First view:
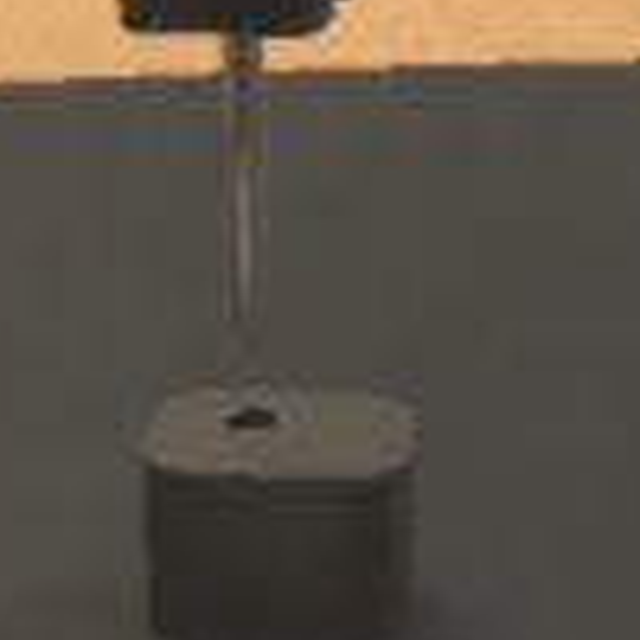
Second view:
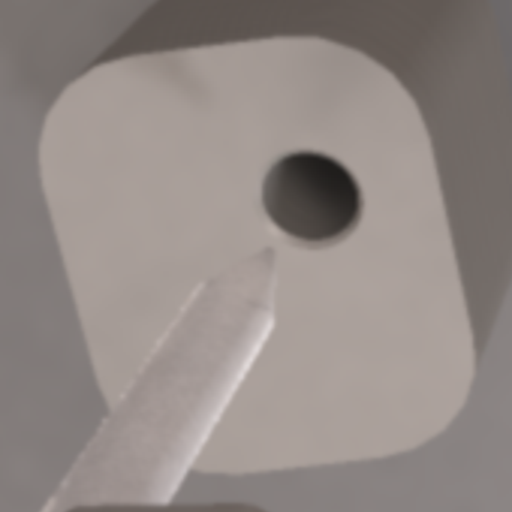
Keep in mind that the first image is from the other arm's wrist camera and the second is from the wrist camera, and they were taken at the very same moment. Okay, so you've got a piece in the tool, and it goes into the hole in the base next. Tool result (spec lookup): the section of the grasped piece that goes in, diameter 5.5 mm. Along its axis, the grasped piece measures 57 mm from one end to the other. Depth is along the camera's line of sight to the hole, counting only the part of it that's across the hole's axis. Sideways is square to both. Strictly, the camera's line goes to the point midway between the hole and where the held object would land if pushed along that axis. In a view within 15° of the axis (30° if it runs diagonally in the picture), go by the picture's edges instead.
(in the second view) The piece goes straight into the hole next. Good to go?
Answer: Yes. It's lined up and straight, so push it straight in.
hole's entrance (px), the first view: (249, 417)
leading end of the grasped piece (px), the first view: (245, 353)
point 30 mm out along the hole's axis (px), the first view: (246, 200)
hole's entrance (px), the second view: (308, 199)
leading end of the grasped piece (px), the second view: (269, 252)
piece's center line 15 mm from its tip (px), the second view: (196, 367)
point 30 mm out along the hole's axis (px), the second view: (163, 425)
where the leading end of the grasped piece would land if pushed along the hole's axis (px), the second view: (307, 194)
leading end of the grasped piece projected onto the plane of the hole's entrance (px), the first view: (246, 417)
